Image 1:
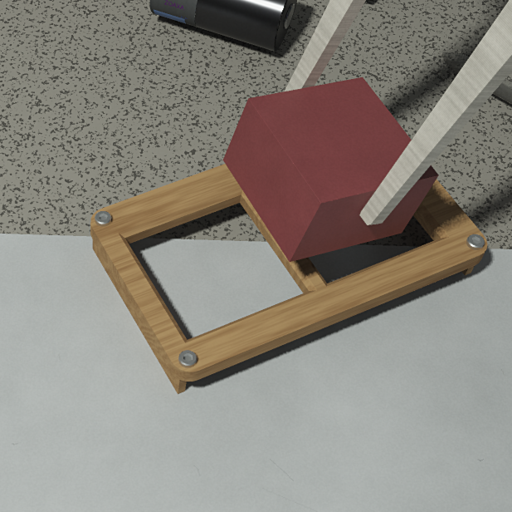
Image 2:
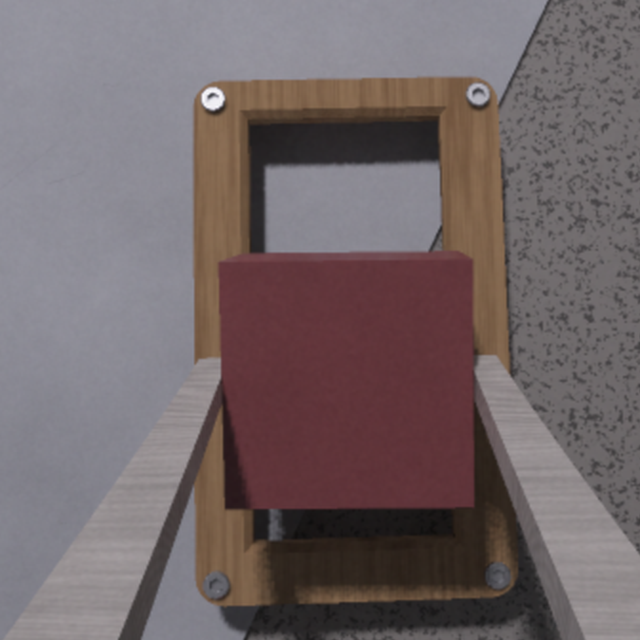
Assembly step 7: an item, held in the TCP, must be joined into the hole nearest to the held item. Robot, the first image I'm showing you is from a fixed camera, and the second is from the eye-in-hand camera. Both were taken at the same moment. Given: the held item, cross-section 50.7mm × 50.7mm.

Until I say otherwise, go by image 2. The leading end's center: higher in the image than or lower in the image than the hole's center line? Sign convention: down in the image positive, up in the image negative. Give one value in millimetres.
-20.5
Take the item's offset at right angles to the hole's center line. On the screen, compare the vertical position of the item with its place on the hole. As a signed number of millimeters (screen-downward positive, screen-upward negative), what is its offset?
-20.5 mm
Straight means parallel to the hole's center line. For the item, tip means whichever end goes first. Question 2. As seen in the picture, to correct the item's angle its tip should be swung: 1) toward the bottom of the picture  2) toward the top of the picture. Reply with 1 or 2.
1
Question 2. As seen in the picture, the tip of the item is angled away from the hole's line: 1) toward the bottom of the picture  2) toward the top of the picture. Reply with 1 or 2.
2
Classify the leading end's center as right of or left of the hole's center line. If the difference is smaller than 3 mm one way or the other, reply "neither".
neither
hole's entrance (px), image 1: [349, 209]
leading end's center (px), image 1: [311, 196]
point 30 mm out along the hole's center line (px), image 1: [365, 157]
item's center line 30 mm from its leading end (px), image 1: [341, 139]
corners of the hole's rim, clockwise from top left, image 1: [259, 185], [368, 144], [442, 234], [328, 280]
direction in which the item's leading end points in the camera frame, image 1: [-0.19, 0.58, 0.79]
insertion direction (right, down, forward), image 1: [0.00, 0.55, 0.83]
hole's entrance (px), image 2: [351, 439]
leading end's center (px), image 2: [352, 358]
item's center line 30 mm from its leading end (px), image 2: [347, 384]
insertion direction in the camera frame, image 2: [-0.02, 0.11, 0.99]
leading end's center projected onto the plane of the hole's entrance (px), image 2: [351, 359]
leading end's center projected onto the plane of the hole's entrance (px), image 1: [303, 225]
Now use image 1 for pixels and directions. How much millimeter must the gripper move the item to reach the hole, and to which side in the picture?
15.0 mm to the right
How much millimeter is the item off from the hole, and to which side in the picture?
15.0 mm to the left
